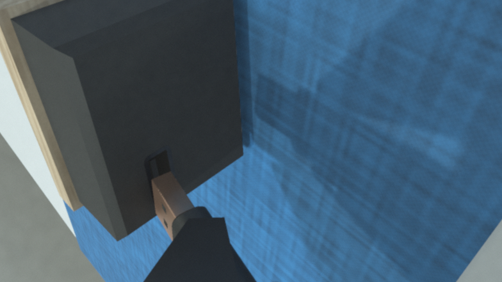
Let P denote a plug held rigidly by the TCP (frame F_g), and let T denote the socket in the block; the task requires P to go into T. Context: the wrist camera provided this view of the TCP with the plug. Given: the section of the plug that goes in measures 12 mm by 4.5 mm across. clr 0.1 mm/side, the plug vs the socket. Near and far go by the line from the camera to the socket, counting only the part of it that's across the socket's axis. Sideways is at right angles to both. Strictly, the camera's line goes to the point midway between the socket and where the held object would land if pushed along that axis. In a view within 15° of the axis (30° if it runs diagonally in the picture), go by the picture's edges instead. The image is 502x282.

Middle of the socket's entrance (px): [161, 175]
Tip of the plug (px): [162, 192]
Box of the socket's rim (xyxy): [147, 149, 174, 201]
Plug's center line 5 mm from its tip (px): [173, 209]
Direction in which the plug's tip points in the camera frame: [-0.52, -0.59, 0.62]
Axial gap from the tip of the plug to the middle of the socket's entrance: 0.2 cm
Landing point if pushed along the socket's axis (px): [156, 186]
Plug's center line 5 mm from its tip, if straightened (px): [177, 204]

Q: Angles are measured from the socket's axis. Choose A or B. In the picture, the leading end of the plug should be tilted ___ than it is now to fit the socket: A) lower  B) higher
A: A

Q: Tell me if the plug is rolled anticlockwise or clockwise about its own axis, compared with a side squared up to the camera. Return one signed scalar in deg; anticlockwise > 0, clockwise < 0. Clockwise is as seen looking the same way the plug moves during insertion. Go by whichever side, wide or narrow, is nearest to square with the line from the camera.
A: -15.2

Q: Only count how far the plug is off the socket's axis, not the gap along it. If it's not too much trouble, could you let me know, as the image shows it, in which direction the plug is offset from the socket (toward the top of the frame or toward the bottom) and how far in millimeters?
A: Toward the bottom of the frame, 3 mm
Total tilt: 14.6 deg
